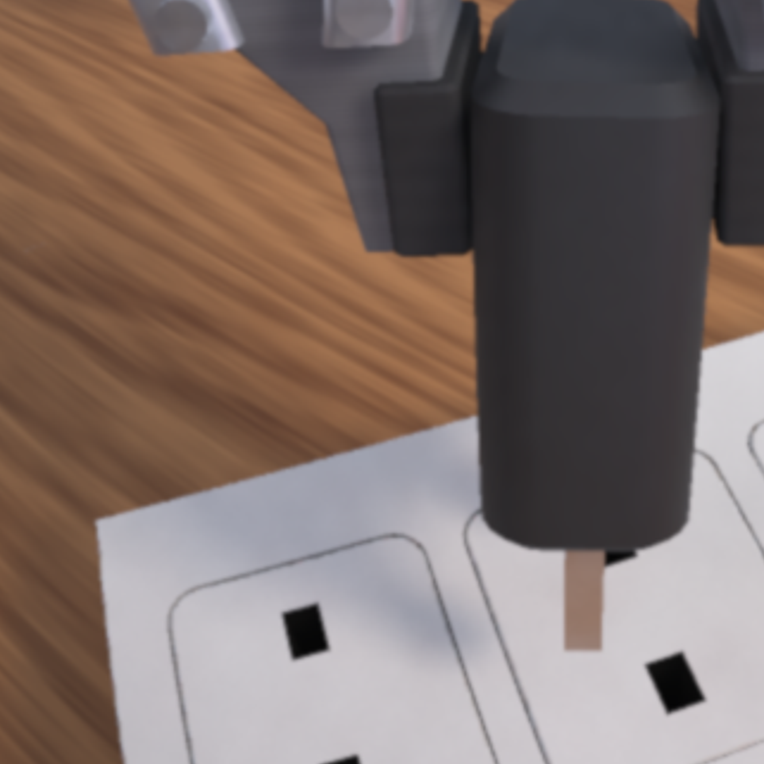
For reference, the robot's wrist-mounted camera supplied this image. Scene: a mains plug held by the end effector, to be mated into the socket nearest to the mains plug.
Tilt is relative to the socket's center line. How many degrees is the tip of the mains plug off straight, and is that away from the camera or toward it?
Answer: 18.1°, toward the camera

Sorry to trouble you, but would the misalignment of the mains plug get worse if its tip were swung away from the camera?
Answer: No

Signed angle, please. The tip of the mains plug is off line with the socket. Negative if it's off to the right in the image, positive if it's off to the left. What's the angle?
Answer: 3.7°

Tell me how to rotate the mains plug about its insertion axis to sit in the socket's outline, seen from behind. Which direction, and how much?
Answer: Counterclockwise, 18.7 degrees

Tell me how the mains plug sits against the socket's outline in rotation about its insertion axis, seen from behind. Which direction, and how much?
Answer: Clockwise, 18.7 degrees

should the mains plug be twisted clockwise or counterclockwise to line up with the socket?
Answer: counterclockwise

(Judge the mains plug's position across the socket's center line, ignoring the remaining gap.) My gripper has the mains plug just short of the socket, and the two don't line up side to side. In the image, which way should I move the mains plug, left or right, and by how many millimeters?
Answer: Right, 6.9 mm

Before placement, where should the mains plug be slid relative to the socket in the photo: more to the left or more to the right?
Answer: It should be slid more to the right.
